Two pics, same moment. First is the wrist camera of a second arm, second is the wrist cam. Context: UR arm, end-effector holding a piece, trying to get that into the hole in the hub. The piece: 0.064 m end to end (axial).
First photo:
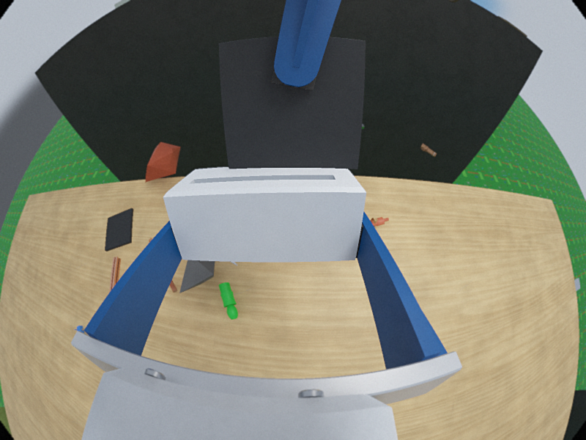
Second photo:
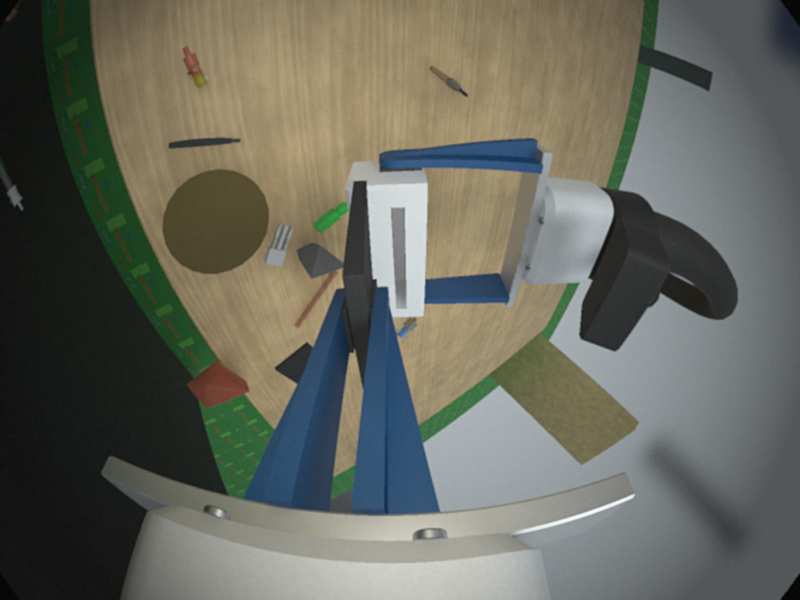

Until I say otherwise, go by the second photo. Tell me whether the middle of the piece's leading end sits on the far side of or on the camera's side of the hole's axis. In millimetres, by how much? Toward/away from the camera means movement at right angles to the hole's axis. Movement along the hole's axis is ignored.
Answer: 13 mm to the camera's side
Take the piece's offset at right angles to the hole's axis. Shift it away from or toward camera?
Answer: Away
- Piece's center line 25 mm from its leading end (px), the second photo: (364, 275)
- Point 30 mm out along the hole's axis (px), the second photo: (401, 306)
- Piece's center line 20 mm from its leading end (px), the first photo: (292, 127)
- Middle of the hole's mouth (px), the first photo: (259, 178)
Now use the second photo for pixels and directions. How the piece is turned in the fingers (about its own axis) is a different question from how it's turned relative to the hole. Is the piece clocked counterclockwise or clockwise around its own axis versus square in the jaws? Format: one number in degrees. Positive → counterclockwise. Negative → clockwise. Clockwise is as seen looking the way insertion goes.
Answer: -2
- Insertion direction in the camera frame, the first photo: [0.01, 0.87, 0.49]
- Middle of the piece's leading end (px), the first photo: (292, 166)
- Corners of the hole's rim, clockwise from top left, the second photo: (390, 207), (404, 207), (406, 308), (396, 309)
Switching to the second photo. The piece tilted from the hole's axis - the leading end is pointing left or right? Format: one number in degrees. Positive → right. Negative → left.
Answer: -3
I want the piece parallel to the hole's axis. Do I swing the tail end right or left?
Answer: Left
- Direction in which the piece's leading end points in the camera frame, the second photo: [-0.08, -0.70, 0.71]
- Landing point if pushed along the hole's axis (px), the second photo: (364, 242)
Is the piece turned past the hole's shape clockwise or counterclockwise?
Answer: clockwise
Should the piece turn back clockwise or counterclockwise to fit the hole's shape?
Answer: counterclockwise
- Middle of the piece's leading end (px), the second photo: (364, 243)
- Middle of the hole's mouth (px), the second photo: (399, 264)
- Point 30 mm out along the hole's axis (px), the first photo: (255, 109)
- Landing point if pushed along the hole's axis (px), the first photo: (292, 166)
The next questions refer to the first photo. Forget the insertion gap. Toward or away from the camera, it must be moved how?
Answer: Toward the camera
